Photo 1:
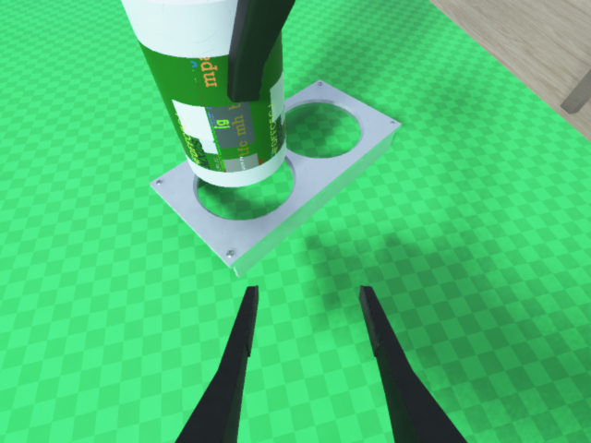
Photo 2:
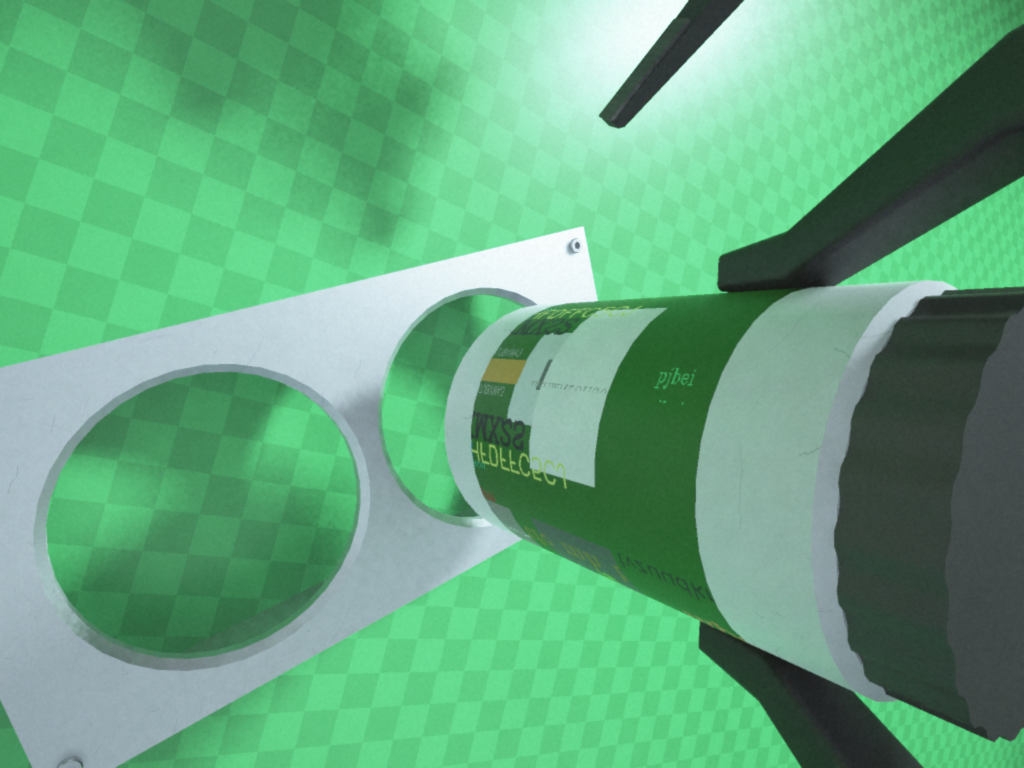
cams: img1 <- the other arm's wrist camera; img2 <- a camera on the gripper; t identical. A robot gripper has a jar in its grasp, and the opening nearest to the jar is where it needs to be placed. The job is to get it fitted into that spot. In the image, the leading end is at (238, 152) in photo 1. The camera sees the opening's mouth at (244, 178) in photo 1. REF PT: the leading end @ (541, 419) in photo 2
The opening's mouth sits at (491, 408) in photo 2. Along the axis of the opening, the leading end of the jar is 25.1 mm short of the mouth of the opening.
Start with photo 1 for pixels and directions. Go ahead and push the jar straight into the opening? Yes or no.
Yes. It's lined up and straight, so slide it straight in.
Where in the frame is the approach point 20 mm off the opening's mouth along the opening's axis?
(240, 158)
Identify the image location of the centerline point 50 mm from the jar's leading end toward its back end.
(222, 80)
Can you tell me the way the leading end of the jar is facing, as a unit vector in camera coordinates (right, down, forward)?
[0.00, 0.55, 0.83]
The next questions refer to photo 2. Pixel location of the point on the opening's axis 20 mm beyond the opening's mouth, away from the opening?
(528, 415)
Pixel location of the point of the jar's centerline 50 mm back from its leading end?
(683, 445)
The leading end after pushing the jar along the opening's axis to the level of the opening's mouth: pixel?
(492, 410)
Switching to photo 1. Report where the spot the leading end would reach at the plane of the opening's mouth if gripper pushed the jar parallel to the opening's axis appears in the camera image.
(243, 177)
